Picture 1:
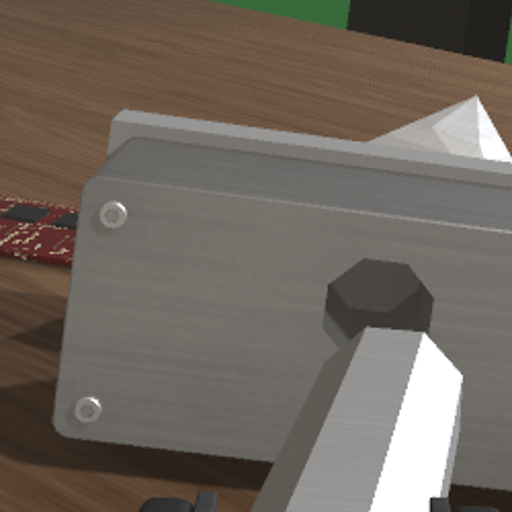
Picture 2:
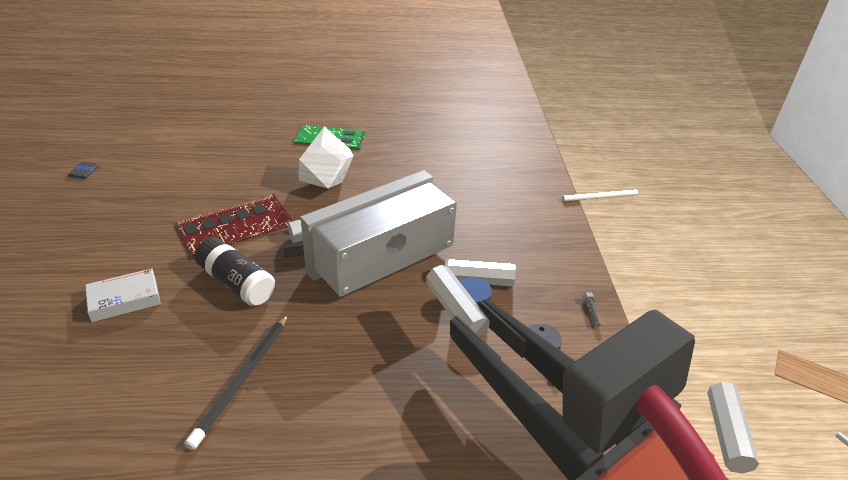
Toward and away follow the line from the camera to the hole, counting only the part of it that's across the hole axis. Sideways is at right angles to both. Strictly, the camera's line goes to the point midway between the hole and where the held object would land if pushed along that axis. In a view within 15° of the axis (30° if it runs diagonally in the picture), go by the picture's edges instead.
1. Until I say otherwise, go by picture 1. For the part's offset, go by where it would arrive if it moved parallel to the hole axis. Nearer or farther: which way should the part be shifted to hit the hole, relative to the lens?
Farther

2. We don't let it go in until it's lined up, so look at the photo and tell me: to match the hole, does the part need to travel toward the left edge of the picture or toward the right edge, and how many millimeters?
Toward the left edge, 1.0 mm

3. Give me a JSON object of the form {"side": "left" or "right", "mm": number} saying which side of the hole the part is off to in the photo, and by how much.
{"side": "right", "mm": 1.0}

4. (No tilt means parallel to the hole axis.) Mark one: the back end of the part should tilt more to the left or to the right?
right

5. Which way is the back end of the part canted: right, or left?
It's canted left.
